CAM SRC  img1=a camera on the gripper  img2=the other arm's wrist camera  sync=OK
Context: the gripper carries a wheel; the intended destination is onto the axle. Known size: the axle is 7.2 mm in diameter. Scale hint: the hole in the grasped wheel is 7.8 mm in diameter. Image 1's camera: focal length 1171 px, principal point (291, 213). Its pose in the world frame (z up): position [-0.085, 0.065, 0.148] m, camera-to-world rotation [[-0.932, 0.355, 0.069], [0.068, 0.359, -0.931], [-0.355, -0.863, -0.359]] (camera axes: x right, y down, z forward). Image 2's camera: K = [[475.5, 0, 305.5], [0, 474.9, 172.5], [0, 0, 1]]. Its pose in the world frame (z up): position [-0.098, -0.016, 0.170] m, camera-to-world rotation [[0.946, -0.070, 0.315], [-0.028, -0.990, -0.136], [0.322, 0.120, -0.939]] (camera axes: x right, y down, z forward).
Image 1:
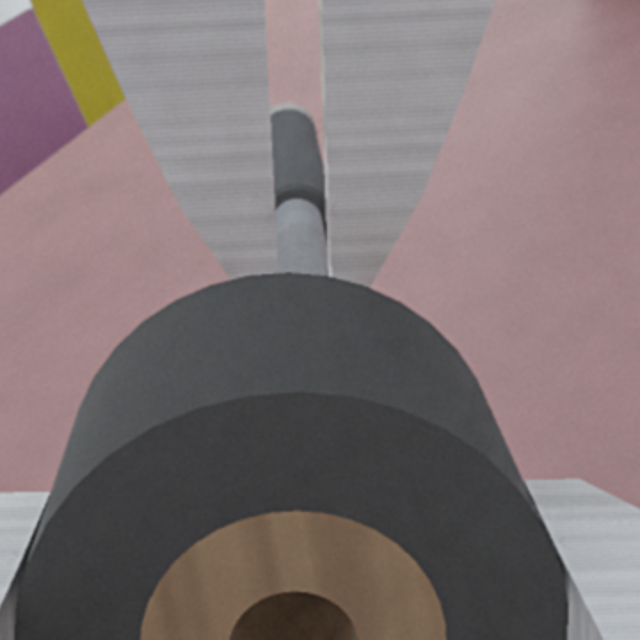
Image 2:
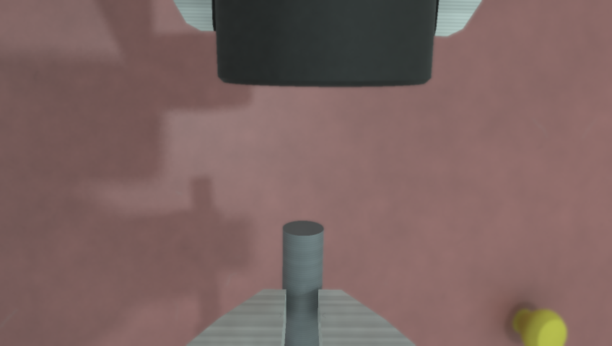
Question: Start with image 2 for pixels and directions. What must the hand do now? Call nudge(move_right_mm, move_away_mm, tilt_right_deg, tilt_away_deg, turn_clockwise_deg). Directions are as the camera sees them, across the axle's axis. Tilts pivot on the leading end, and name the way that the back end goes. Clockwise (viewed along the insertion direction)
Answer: nudge(-2.9, 0.2, 1, -2, 0)
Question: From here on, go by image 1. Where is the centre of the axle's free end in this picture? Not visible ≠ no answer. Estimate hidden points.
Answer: (310, 356)
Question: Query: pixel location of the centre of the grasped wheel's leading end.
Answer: (284, 472)
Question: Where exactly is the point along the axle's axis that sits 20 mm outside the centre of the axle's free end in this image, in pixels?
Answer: (319, 444)
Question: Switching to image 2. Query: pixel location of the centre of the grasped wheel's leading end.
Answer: (323, 81)
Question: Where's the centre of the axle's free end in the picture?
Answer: (303, 227)
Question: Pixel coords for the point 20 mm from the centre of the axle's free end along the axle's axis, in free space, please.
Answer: (304, 113)
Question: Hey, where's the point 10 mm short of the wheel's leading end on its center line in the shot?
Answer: (324, 16)
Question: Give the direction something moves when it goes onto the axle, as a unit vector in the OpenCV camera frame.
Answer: [-0.01, 0.97, 0.26]
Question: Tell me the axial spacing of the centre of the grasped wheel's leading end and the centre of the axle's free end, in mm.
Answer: 25.1
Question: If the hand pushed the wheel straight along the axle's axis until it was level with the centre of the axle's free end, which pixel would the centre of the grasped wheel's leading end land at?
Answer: (319, 228)
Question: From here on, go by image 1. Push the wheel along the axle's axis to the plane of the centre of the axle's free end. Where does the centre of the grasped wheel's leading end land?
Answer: (280, 356)
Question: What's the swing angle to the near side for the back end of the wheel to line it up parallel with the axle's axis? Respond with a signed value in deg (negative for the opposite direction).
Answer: 2
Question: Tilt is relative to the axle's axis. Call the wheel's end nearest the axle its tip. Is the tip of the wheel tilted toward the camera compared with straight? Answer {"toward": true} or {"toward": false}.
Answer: {"toward": true}
